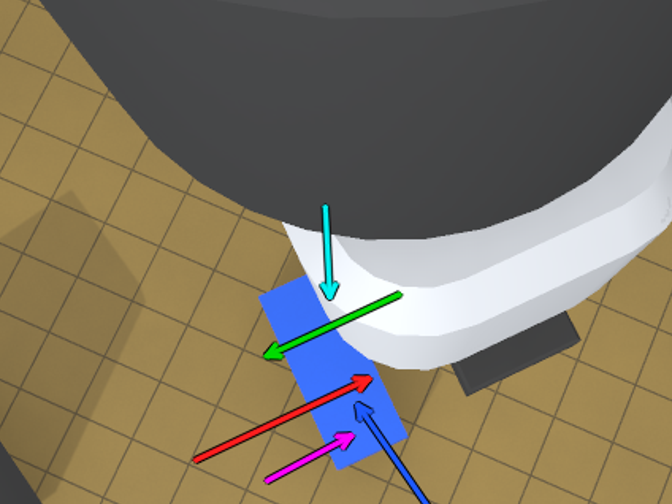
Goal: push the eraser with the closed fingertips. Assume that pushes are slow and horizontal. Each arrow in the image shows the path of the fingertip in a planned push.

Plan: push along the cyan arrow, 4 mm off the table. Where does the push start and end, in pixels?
From [325, 206] to [329, 297]

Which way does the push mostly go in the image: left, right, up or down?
down

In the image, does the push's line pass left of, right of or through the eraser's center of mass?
Through it

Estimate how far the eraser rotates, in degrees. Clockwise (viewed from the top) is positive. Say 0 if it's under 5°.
0
